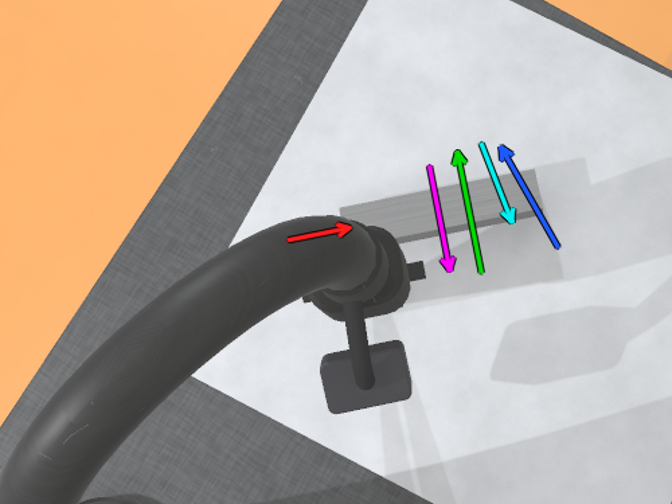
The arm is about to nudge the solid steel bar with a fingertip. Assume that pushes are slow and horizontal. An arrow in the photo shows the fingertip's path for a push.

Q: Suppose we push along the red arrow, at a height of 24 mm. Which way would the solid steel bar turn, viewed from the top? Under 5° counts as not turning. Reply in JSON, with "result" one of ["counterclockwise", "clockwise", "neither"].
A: {"result": "neither"}

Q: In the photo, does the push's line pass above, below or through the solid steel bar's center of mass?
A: Through it

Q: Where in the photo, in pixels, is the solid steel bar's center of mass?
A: (442, 211)

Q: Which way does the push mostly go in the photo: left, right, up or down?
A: right

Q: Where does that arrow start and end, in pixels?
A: From (289, 239) to (349, 227)
